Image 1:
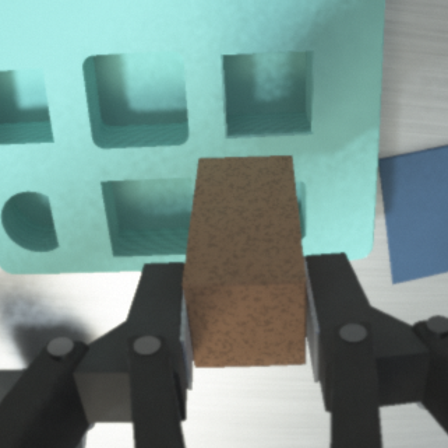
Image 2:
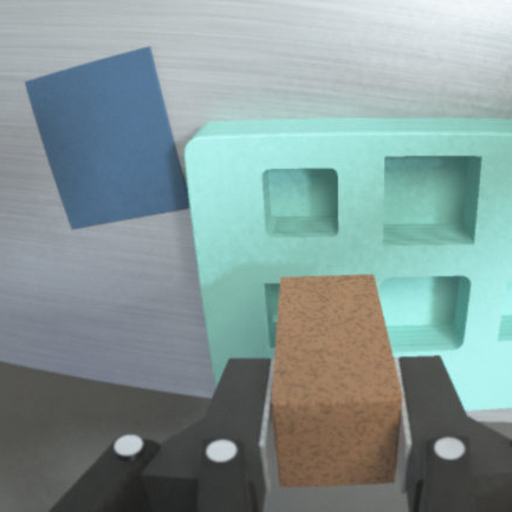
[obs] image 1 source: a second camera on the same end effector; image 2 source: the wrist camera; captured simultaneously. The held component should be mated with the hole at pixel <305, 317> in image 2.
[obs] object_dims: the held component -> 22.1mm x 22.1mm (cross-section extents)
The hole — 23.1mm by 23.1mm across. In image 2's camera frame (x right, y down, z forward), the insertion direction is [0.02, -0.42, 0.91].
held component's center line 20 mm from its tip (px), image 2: (331, 361)
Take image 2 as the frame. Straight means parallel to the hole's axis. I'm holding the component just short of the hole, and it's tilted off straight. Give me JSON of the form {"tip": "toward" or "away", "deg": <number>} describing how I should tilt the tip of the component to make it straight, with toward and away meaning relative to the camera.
{"tip": "toward", "deg": 2}
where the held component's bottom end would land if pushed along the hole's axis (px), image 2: (328, 269)
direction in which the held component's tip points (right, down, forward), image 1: [-0.08, -0.44, 0.89]
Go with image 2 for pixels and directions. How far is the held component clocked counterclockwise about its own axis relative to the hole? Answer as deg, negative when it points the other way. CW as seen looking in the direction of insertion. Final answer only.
0
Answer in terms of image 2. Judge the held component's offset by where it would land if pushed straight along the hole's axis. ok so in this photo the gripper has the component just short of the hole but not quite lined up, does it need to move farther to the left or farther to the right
farther to the left
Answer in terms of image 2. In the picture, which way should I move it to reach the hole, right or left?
left
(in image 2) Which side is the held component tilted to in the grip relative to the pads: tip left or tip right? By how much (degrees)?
2° left
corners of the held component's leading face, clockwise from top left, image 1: (200, 158), (290, 155), (291, 229), (207, 231)
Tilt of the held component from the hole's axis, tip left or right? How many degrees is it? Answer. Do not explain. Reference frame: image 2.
2° left
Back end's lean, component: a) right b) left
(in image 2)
a
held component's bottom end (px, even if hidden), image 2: (328, 314)
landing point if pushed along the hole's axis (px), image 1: (244, 152)
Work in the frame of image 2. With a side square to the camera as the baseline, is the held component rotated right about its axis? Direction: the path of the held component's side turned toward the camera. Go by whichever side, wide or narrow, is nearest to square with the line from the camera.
yes
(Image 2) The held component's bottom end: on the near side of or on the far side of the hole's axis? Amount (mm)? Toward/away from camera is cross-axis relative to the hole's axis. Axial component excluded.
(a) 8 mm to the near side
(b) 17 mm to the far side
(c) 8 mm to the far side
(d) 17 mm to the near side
d
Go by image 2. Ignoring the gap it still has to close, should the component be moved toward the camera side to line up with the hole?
No
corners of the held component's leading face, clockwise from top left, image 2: (282, 277), (371, 274), (370, 347), (287, 350)
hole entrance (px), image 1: (268, 95)
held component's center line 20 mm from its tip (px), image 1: (247, 244)
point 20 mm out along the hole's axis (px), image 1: (273, 126)
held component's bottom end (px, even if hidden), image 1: (247, 195)
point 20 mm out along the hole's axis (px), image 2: (302, 358)
